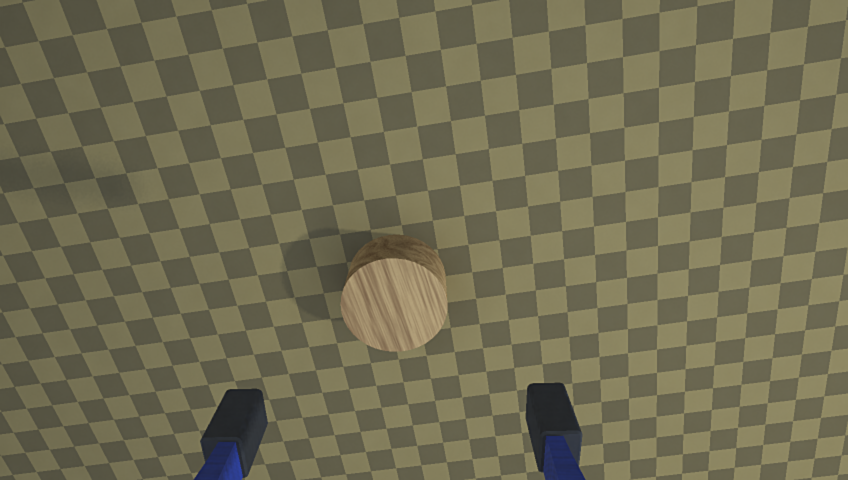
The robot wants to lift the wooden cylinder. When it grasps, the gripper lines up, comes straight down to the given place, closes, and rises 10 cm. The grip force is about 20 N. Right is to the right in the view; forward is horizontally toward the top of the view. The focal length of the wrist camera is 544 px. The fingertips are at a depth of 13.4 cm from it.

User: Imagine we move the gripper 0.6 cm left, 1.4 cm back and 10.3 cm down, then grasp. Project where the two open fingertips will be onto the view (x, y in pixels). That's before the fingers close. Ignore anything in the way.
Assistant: [320, 272] and [469, 268]

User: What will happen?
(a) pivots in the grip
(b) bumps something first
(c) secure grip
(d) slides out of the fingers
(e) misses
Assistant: c
